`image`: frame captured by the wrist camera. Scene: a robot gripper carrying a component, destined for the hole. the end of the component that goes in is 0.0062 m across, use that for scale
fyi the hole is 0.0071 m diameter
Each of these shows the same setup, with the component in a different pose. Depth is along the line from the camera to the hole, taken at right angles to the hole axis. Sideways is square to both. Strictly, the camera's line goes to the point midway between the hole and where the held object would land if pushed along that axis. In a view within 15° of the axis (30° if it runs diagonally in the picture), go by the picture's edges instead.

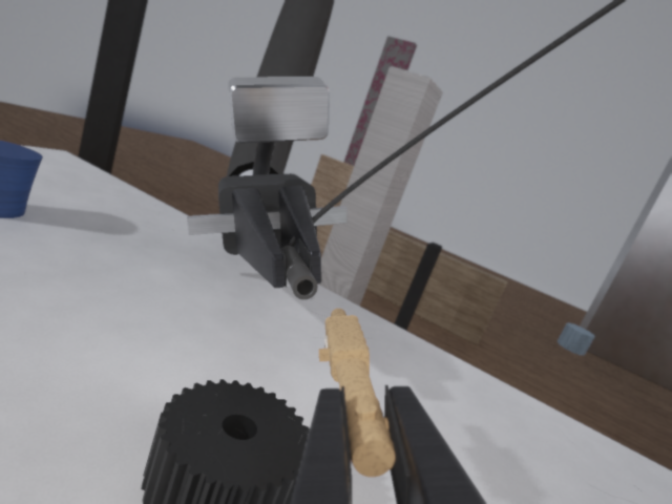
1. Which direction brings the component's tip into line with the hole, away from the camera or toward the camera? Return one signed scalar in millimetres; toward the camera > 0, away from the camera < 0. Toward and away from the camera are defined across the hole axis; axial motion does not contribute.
9.5
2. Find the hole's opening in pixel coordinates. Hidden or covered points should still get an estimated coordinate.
(305, 287)

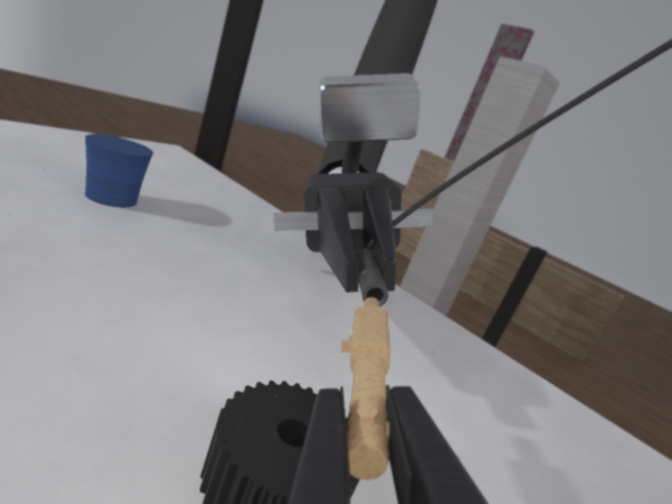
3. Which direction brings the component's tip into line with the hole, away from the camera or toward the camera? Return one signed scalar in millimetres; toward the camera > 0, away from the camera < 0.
-0.8
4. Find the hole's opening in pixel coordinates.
(375, 295)

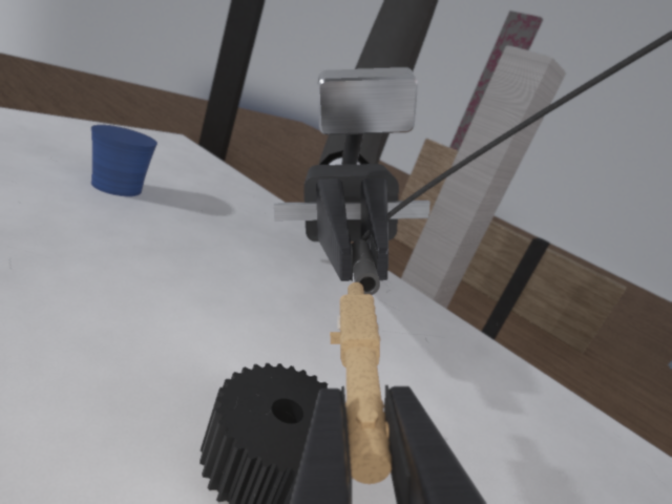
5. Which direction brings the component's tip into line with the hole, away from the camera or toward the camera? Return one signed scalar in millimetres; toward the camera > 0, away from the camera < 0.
-7.1
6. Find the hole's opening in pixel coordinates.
(367, 284)

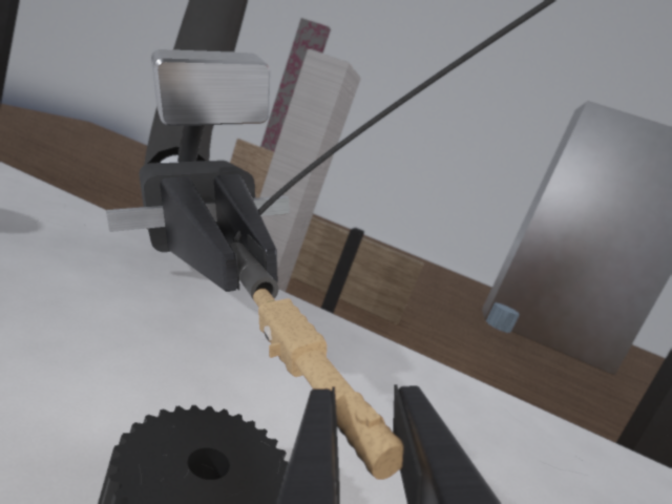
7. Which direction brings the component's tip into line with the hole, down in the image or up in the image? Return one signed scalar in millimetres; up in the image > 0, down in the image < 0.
0.2
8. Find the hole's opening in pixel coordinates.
(264, 291)

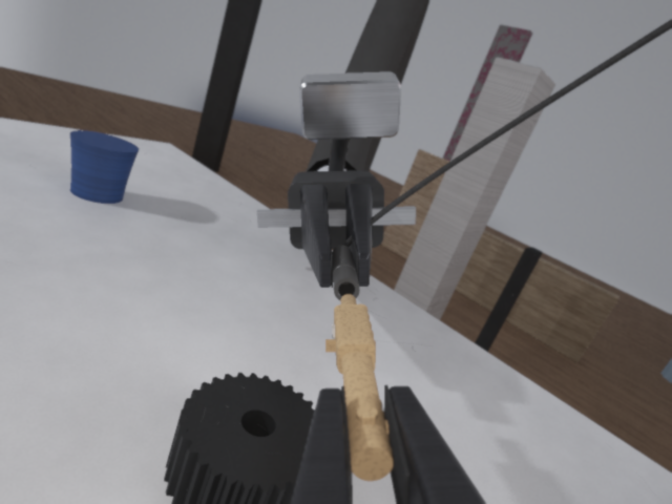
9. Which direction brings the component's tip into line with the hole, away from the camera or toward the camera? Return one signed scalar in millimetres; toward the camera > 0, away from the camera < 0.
0.0
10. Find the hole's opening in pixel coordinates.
(346, 290)

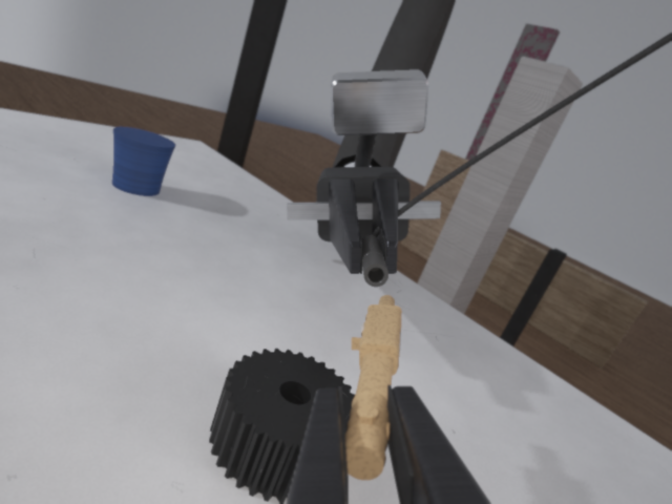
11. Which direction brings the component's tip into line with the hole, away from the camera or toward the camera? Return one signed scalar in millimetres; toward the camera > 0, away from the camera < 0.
2.8
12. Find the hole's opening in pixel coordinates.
(376, 275)

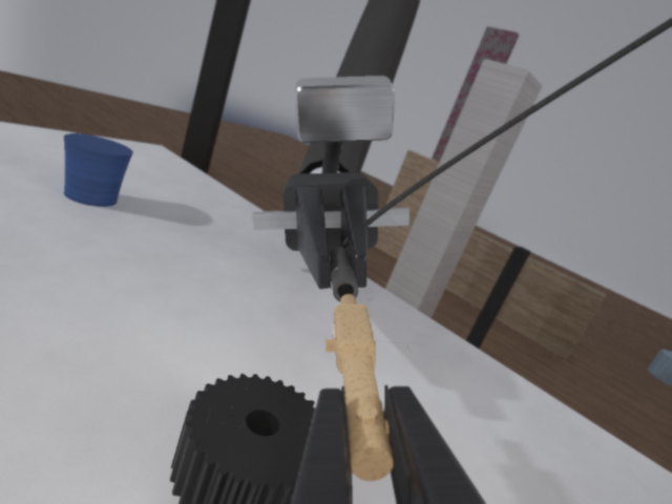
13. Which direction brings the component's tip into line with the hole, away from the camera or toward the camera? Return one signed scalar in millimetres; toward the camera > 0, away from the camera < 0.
-1.8
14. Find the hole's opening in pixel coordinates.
(345, 291)

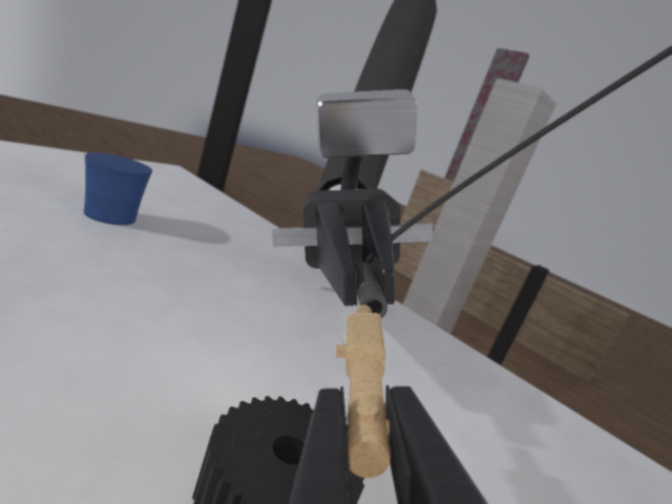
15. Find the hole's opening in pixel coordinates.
(374, 308)
